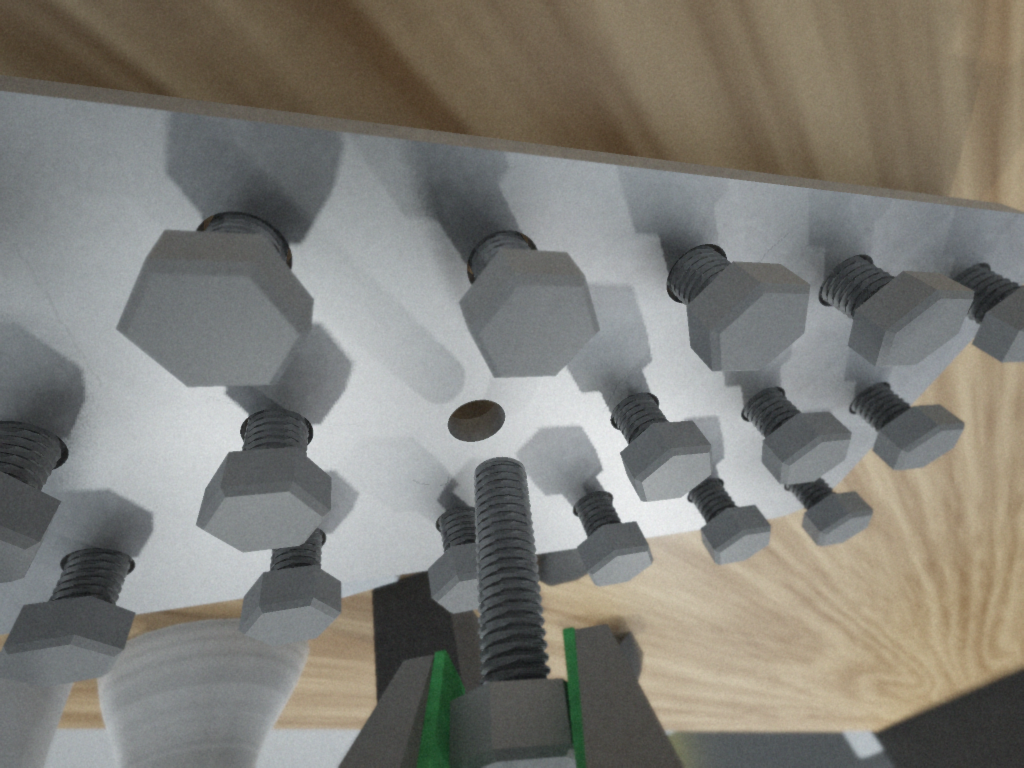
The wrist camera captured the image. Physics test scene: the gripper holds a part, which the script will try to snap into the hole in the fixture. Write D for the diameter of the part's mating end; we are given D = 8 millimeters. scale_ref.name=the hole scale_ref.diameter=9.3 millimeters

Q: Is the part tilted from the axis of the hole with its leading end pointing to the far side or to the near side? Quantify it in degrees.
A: near side, 1°

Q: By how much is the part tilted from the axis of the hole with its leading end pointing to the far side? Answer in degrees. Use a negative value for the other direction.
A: -1

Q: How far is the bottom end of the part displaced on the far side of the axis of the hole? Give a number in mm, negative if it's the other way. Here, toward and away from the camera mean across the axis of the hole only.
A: 3.1

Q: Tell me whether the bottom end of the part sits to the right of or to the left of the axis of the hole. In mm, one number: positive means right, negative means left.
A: 1.2

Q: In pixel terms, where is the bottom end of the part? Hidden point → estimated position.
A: x=499, y=471

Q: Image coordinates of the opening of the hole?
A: x=476, y=421

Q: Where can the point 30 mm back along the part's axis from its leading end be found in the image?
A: x=518, y=707

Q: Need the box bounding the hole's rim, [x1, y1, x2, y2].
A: [447, 399, 505, 442]

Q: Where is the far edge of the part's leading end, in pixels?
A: x=504, y=486

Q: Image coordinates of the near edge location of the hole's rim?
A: x=470, y=401

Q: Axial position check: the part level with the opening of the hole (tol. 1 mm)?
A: no

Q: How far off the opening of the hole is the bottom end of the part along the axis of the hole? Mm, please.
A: 8.3 mm

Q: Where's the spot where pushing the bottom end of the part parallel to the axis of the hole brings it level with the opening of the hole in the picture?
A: x=487, y=432

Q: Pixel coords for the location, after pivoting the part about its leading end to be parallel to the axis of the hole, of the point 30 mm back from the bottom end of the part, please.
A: x=567, y=694

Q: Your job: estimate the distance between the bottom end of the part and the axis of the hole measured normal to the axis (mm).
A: 3.4 mm
